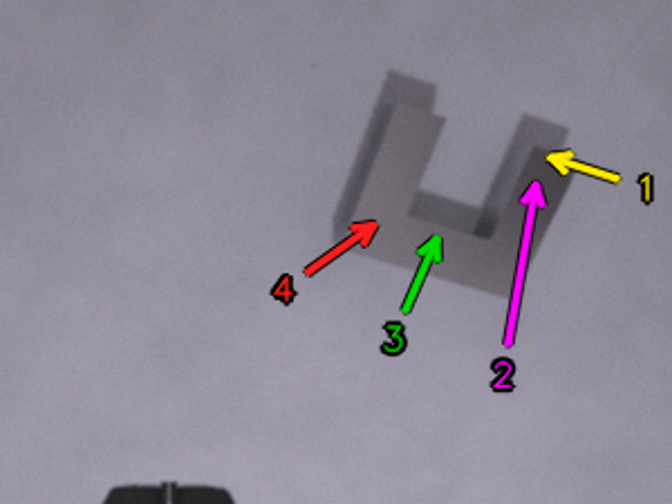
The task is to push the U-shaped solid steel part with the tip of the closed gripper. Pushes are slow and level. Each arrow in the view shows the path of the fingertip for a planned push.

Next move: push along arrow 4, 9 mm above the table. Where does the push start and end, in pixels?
From (308, 271) to (373, 225)

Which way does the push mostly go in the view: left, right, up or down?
right

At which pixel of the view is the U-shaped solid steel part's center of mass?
(445, 214)

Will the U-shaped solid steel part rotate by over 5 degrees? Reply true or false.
true
